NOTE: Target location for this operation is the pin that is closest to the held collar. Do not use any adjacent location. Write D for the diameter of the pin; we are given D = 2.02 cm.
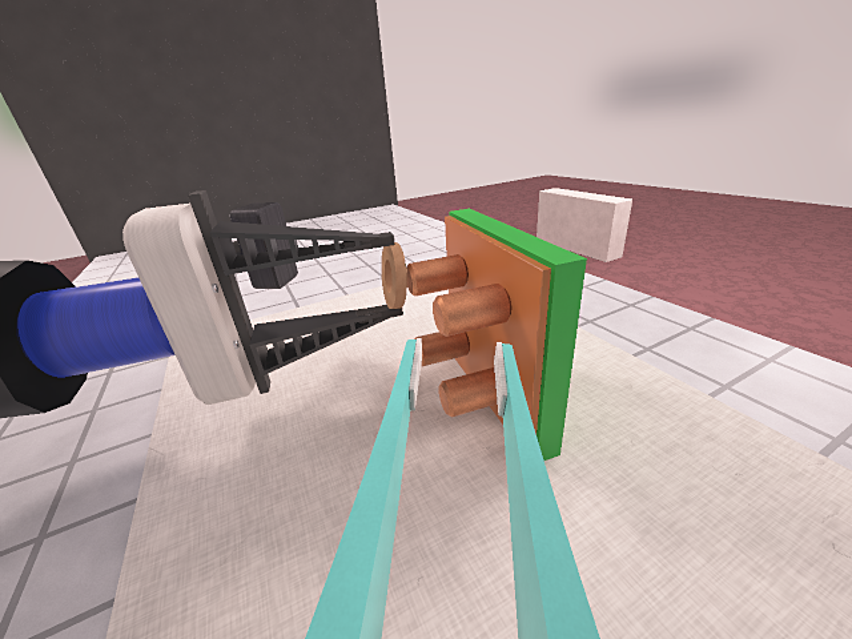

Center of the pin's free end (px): (408, 280)
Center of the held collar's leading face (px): (398, 275)
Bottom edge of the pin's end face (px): (411, 293)
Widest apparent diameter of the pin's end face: 27 px
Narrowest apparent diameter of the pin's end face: 6 px
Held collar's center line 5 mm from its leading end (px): (390, 276)
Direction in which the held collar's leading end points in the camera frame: [0.95, -0.09, 0.31]
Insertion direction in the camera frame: [0.95, -0.21, 0.24]
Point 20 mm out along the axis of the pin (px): (376, 286)
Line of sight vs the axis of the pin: 77°
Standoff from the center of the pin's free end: 3.0 mm
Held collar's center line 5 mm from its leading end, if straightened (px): (390, 277)
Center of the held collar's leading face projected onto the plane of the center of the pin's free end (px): (402, 274)
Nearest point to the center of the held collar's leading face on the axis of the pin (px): (404, 281)

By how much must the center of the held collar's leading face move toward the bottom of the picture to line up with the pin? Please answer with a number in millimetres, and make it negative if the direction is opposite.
4.1

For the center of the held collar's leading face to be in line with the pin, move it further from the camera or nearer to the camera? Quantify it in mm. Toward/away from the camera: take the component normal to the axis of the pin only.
Hard to tell from this view: somewhere between 24.0 mm nearer and 9.0 mm nearer. I'd look again from closer, or from another side.

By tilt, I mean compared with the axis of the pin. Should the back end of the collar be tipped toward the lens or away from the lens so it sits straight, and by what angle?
Away from the lens, 3°

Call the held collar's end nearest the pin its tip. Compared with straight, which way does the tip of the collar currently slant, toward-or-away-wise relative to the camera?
Away from the camera

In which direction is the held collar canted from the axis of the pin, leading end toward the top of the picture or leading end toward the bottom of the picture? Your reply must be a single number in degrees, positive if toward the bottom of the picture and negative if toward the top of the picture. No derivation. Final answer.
7

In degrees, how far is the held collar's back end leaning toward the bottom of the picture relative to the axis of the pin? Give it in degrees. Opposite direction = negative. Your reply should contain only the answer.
-7
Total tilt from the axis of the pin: 8°
